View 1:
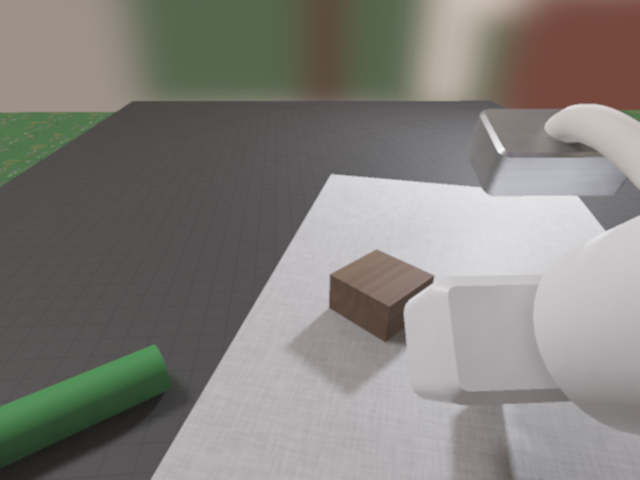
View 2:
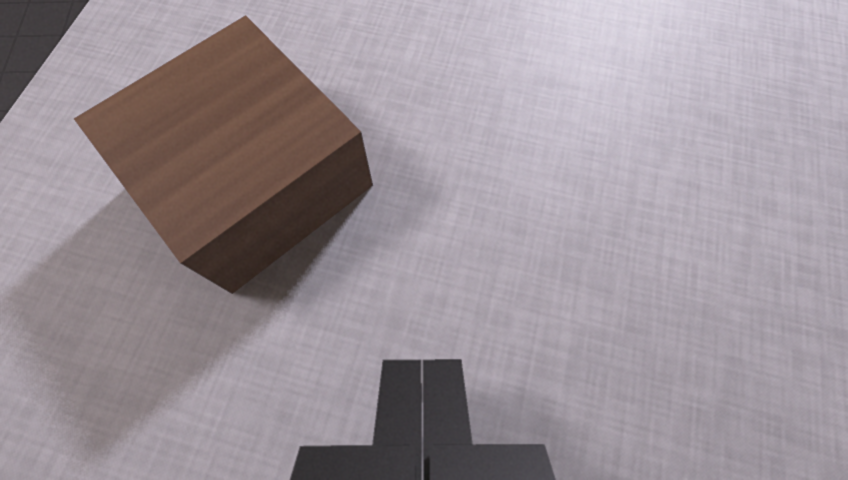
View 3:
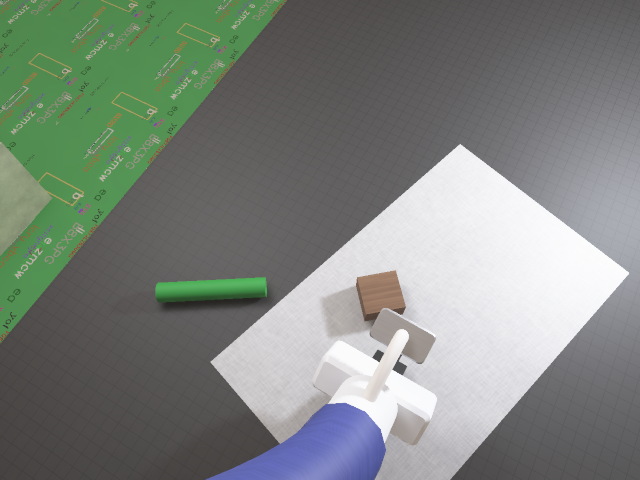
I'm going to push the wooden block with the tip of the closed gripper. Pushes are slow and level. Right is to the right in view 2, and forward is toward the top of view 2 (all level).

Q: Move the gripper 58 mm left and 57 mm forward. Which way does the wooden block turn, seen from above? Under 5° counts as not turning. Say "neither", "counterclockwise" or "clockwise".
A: clockwise
